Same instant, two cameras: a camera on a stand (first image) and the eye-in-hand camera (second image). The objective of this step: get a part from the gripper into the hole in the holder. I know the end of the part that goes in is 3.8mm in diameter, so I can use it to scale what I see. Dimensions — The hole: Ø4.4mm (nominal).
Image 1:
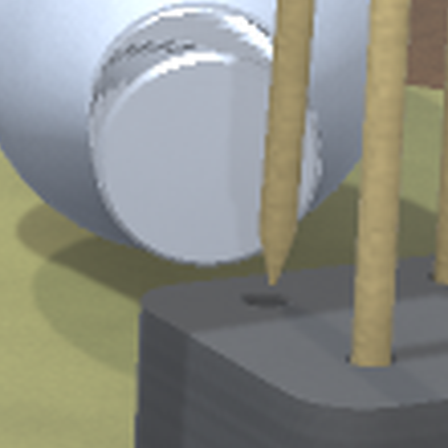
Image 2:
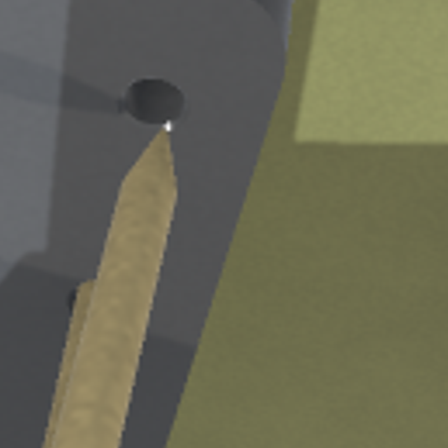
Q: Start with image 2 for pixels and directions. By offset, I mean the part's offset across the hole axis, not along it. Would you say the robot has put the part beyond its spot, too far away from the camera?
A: Yes
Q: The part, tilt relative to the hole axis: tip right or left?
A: right
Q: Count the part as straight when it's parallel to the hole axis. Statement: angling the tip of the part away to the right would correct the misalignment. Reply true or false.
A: false
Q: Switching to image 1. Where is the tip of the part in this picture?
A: (272, 285)
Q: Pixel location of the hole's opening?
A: (265, 299)
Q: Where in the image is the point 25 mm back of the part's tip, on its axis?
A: (292, 43)
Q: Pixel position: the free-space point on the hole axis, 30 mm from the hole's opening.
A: (279, 5)
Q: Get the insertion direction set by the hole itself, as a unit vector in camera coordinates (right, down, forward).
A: [-0.09, 0.98, 0.20]
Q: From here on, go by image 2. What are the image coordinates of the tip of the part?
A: (163, 132)
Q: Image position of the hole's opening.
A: (153, 105)
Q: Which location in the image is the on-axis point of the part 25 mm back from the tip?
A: (90, 426)
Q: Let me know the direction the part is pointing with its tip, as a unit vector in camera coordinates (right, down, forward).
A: [0.05, -0.57, 0.82]
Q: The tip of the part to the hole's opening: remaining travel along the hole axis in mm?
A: 1.0 mm
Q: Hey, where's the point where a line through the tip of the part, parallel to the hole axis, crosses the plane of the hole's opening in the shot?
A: (165, 121)
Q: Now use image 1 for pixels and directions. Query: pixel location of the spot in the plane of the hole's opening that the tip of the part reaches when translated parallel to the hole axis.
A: (272, 295)
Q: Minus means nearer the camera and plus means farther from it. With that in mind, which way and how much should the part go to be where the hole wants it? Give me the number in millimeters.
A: -1.6 mm
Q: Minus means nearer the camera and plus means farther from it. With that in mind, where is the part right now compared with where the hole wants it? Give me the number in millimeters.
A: +1.6 mm
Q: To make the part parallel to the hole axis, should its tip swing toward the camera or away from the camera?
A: toward
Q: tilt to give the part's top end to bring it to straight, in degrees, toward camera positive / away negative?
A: -2°
